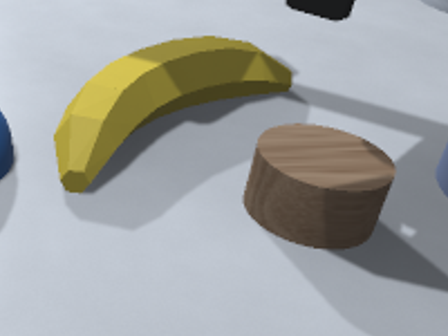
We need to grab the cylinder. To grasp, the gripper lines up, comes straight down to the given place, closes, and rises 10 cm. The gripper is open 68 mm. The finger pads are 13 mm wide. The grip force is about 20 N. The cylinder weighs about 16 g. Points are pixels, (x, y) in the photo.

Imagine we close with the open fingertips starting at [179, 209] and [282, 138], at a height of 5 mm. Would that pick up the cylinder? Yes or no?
No
